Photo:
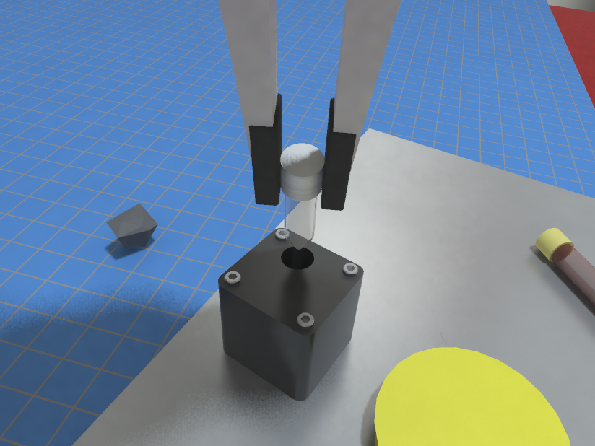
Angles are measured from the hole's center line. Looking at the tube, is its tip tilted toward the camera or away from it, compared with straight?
away
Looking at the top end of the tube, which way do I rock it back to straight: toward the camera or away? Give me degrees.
Away from the camera, 16°
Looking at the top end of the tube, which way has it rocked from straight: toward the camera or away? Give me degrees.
Toward the camera, 16°
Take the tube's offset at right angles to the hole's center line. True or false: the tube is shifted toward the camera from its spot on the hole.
False
